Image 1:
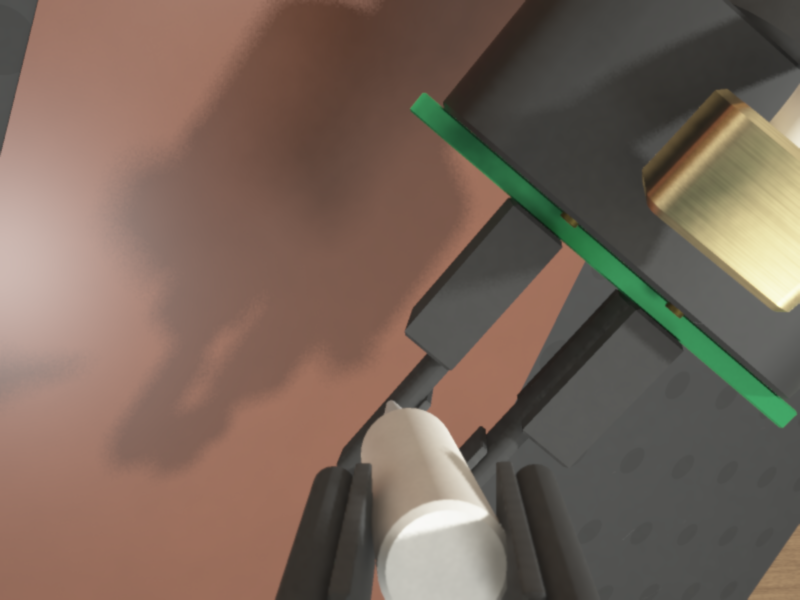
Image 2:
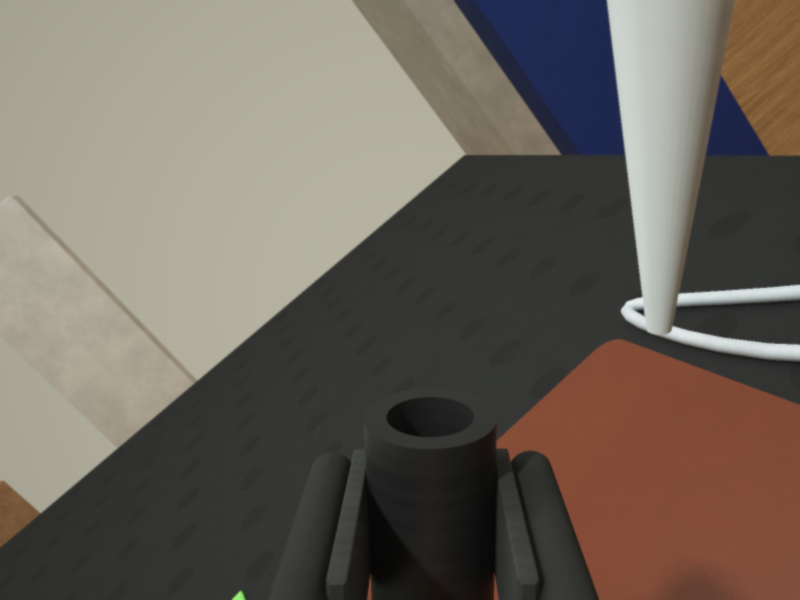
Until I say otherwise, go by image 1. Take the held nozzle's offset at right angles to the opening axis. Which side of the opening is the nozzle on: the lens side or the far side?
the lens side

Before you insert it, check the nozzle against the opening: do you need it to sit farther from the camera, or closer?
Farther

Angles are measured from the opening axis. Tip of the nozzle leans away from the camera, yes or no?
Yes

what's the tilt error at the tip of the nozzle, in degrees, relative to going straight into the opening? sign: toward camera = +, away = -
-3°

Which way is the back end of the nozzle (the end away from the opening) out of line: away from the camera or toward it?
Toward it

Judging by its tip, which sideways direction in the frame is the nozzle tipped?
Left
